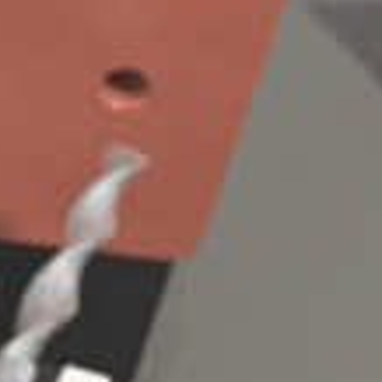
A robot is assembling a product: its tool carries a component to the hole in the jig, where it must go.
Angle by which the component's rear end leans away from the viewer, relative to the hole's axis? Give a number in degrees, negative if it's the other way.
-3
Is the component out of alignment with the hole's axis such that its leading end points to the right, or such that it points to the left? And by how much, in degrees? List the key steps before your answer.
Leading end at (127, 155)
30 mm back along its center line: (33, 336)
If it were straight, that would be at (120, 352)
The difference has a component of 88.3 px to the left
At about 11.04 px/mm, that's 88.3 / 11.04 = 8.0 mm
Its rear end leans asin(8.0 / 30) = 15° that way, so its leading end points to the right
So: Right, 15°
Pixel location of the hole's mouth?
(125, 88)
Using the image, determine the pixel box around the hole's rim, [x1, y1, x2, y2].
[101, 71, 148, 105]
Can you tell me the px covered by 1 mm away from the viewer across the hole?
6.6
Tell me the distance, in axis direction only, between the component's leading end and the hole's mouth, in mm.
12.3 mm
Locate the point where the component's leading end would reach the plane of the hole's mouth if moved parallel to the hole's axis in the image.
(129, 89)
